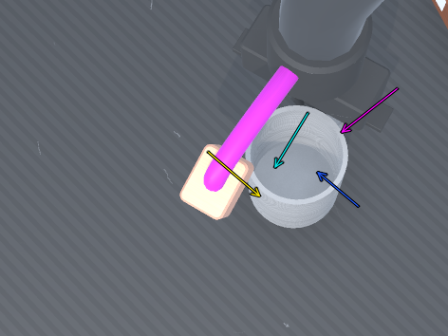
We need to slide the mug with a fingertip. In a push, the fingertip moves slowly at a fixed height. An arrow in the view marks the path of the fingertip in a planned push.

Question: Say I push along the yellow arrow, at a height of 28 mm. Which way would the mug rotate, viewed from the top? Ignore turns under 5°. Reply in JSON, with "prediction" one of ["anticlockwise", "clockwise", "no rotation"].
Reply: {"prediction": "anticlockwise"}
